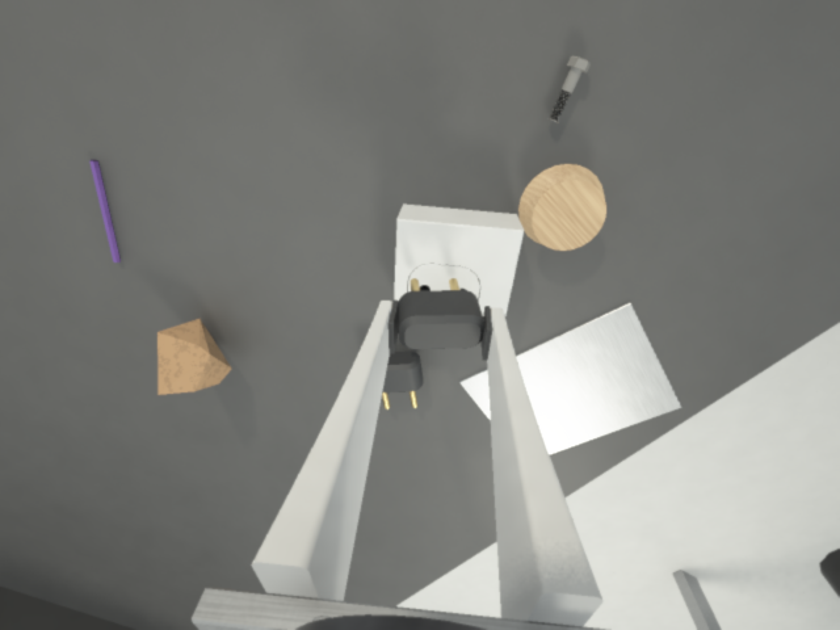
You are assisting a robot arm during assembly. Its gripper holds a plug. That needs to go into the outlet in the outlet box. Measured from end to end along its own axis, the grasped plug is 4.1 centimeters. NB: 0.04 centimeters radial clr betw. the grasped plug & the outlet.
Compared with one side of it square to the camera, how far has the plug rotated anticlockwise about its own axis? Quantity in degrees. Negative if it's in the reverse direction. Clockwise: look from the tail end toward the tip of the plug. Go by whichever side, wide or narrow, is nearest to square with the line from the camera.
-10.5
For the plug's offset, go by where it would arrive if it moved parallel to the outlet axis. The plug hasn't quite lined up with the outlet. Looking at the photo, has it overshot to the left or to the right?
It has overshot to the left.
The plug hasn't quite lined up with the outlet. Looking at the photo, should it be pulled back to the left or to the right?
It should be pulled back to the right.
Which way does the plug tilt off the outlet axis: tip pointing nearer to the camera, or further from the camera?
Nearer
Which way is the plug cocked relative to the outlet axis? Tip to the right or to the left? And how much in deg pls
8.1° left
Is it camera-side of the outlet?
Yes.
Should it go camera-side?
No.
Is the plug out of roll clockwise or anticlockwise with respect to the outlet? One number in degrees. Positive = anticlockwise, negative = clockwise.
+2.3
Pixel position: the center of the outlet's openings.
[443, 291]
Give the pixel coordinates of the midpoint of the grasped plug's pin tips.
[433, 281]
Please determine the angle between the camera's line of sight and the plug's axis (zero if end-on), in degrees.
33.4
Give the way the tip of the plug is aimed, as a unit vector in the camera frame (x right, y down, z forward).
[-0.06, -0.61, 0.79]
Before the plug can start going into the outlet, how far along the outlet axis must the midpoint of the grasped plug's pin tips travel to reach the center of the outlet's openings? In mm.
3.7 mm
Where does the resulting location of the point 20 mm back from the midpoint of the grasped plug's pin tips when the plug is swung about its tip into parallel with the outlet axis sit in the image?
[431, 301]
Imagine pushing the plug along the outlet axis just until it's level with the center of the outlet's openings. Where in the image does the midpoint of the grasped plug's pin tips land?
[434, 278]
